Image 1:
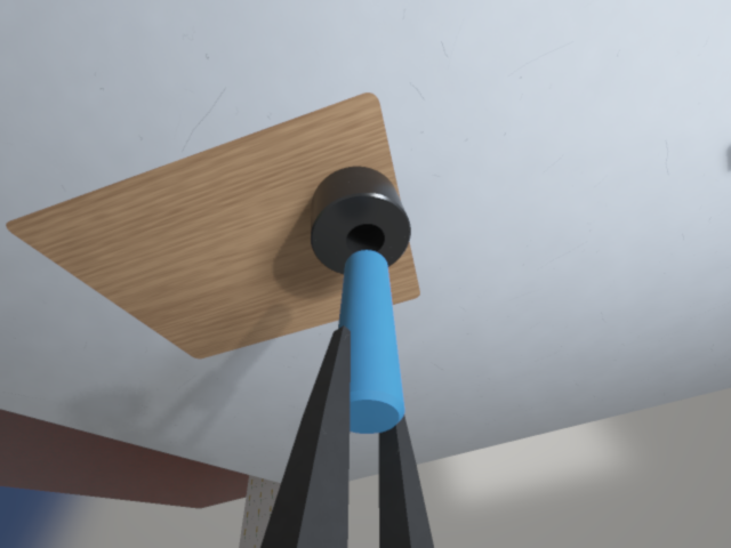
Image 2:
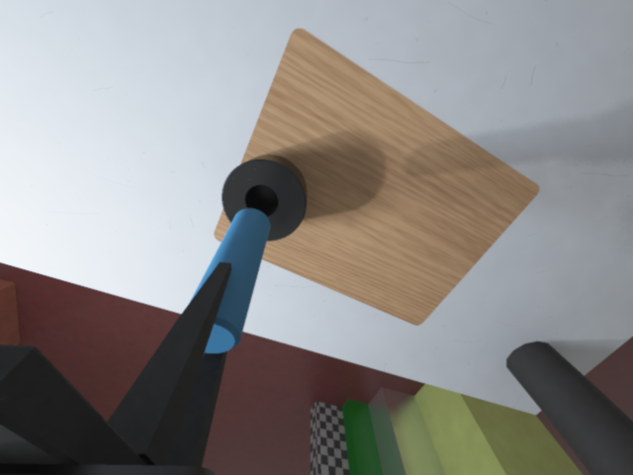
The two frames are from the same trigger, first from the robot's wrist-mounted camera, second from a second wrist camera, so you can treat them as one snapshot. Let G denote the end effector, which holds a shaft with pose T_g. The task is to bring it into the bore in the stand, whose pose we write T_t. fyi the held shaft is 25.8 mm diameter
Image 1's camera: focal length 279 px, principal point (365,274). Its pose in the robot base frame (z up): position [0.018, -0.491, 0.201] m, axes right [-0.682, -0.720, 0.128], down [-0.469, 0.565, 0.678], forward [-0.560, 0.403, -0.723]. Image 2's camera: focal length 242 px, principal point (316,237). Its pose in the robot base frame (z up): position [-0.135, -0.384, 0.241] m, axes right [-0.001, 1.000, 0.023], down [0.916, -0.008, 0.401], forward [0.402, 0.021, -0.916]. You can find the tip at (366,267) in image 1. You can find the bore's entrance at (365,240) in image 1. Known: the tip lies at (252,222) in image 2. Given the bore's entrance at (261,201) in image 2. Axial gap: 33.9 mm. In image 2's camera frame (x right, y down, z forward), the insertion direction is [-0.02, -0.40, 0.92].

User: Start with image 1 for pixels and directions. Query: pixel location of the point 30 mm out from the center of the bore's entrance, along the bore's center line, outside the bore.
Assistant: (371,268)
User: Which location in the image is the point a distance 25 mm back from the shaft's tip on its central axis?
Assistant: (366,293)
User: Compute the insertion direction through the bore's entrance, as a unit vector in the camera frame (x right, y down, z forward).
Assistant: [-0.13, -0.68, 0.72]
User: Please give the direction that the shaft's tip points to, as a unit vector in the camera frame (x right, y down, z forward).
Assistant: [0.00, -0.57, 0.82]
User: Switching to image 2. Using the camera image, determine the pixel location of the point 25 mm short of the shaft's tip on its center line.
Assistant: (244,243)
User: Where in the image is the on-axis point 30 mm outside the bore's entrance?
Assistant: (254,212)
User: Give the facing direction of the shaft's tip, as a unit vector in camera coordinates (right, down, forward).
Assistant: [-0.01, -0.57, 0.82]
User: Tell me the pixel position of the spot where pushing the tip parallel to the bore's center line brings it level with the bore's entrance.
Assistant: (261,209)
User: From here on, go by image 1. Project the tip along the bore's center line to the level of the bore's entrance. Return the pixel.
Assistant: (359,234)
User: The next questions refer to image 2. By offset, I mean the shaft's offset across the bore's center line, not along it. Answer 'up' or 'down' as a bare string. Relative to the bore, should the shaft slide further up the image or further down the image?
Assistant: up
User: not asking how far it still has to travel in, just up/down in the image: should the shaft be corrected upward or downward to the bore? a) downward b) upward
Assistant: b
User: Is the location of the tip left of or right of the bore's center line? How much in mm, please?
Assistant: 0.8 mm left
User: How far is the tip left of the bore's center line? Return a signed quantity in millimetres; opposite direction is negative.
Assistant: +0.8
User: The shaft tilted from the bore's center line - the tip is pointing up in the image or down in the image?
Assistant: Up
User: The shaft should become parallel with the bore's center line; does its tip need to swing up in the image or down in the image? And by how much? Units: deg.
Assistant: 11 degrees down
